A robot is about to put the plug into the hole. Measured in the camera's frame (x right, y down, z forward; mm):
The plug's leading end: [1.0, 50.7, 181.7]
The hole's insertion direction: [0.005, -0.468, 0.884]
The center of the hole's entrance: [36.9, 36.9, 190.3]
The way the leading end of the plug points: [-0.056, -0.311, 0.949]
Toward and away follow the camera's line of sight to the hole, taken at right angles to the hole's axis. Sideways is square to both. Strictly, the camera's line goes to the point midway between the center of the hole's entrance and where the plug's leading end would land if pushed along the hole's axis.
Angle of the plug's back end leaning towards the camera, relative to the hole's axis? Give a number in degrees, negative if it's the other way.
9
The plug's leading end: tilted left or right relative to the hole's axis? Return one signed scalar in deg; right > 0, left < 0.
-5
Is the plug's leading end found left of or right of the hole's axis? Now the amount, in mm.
37 mm left
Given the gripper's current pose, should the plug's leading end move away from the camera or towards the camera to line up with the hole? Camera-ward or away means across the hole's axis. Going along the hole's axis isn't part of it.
towards
